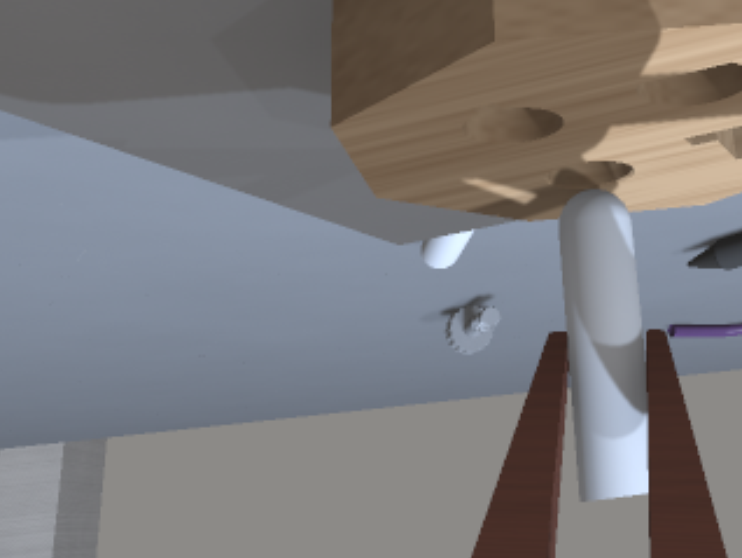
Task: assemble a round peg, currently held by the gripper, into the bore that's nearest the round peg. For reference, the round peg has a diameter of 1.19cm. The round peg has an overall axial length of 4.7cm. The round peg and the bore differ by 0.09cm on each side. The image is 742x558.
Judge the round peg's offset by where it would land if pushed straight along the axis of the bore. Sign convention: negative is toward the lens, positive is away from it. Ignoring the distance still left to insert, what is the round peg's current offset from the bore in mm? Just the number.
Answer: 5

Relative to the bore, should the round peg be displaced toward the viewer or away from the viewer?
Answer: Toward the viewer
